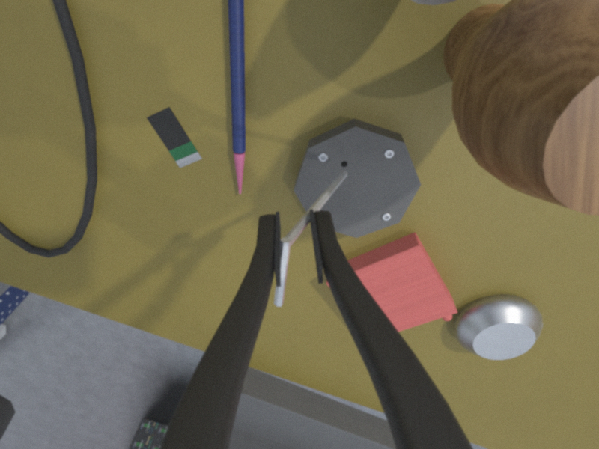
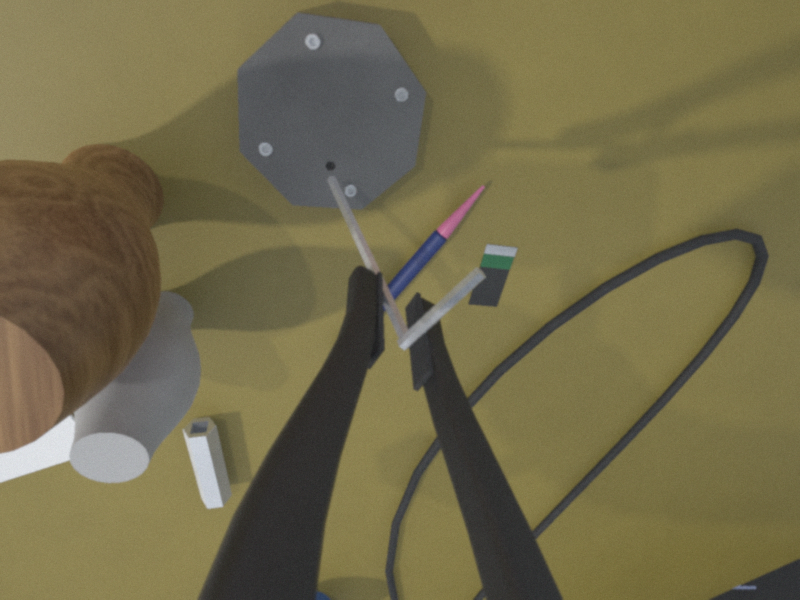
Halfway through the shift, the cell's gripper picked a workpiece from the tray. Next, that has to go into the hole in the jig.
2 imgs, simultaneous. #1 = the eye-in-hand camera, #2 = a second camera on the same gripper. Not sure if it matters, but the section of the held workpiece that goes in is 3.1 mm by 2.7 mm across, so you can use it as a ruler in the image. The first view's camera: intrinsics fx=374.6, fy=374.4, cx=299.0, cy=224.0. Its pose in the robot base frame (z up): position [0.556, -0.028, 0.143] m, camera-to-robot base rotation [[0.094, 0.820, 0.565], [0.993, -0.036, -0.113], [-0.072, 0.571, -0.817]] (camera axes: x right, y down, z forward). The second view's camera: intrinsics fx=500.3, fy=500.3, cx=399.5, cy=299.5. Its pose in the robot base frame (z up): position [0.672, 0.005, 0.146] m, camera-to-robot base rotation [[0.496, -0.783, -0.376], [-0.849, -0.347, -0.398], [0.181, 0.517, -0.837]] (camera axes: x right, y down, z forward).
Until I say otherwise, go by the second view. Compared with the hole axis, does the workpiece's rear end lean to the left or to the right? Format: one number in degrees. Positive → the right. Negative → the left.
8
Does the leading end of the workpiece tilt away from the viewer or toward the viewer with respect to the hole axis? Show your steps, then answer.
Leading end at [331, 179]
50 mm back along its center line: [383, 291]
If it were straight, that would be at [346, 249]
The difference has a component of 54.1 px away from the viewer
At about 3.74 px/mm, that's 54.1 / 3.74 = 14.5 mm
Its rear end leans asin(14.5 / 50) = 17° that way, so its leading end points toward the viewer
Answer: toward
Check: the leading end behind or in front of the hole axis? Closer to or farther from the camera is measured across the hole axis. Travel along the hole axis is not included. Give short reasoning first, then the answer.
The second view: leading end at [331, 179], hole at [330, 166]
The first view: leading end at [344, 173], hole at [344, 164]
Let g be the gap along the axis, d the offset away from the second view's camera, and s the offset to the right in the second view
s ≈ -0.6 mm
In the second view it looks 4.0 mm out along the axis: 0.29 g + 0.96 d + 0.01 s = 4.0
In the first view it looks 3.9 mm out along the axis: 0.44 g - 0.72 d + 0.54 s = 3.9
Solving: g = 11.0 mm, d = 0.9 mm
Answer: behind
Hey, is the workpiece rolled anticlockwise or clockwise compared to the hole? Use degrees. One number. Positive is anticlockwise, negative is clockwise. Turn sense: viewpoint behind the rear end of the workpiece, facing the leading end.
-11
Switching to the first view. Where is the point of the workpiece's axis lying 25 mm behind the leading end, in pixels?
[327, 193]
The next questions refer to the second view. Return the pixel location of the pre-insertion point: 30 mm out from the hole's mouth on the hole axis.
[337, 197]
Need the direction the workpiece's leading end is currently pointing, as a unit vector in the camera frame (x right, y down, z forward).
[-0.34, -0.70, 0.63]
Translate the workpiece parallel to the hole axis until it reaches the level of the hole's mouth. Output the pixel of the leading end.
[329, 168]
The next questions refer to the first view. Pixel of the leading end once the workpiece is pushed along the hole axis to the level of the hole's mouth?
[344, 162]
